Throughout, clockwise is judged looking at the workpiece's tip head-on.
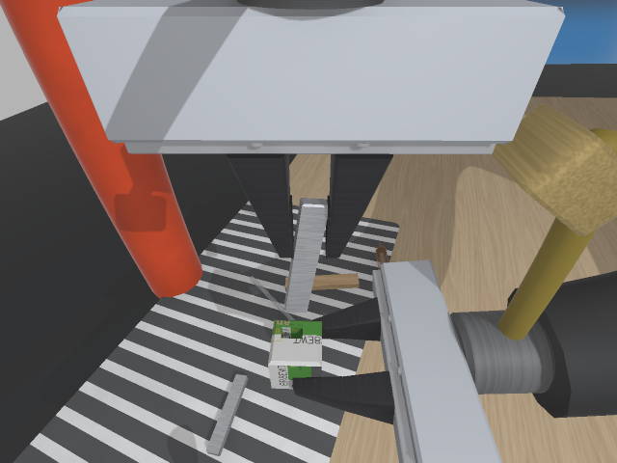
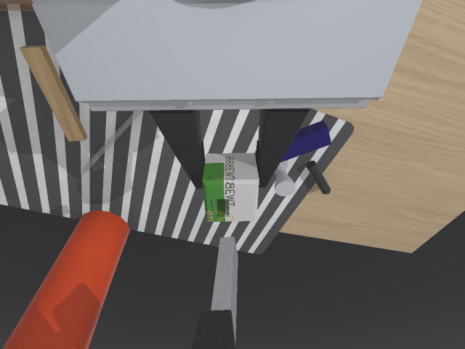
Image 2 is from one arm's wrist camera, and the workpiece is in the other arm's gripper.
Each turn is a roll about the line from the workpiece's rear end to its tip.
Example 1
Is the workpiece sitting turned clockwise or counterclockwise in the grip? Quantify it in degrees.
Clockwise, 7.3 degrees
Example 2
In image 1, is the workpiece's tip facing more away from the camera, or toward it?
Away
